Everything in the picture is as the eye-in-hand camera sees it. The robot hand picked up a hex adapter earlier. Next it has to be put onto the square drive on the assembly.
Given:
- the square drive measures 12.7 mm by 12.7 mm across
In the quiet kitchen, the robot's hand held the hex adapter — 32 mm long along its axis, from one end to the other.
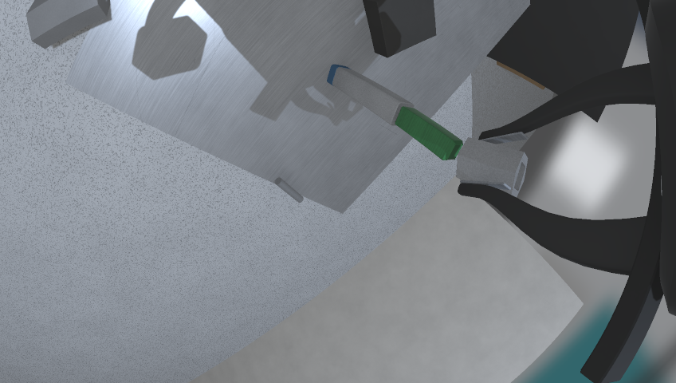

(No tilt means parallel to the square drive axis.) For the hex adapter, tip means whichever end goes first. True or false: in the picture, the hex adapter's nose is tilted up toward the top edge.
False

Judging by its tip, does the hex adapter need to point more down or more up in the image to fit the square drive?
up

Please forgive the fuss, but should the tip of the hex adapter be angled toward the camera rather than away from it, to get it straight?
Yes

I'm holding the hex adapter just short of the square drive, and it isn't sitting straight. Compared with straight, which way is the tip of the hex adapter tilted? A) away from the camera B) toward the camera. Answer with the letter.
A

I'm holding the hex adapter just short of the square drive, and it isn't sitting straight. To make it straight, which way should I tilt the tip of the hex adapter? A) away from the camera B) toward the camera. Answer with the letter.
B

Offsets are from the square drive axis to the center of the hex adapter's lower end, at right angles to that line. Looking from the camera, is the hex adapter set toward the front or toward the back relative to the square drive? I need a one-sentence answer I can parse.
It is set toward the back.

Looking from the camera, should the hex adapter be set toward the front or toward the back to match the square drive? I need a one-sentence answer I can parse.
It should be set toward the front.

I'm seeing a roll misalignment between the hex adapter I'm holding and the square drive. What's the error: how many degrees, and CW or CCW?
15° CW

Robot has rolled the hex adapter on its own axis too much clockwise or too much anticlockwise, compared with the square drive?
clockwise

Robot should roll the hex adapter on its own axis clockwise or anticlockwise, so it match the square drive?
anticlockwise
